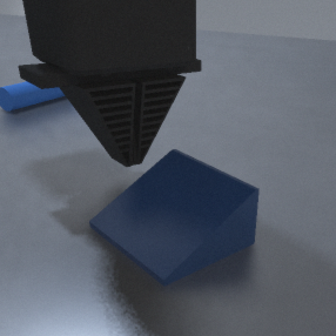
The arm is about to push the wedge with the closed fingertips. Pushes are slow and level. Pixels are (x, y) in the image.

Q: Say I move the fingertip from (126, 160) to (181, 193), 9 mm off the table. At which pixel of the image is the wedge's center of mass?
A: (182, 212)

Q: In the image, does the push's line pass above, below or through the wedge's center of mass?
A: Above it

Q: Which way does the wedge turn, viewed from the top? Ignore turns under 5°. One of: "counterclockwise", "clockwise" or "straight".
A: clockwise
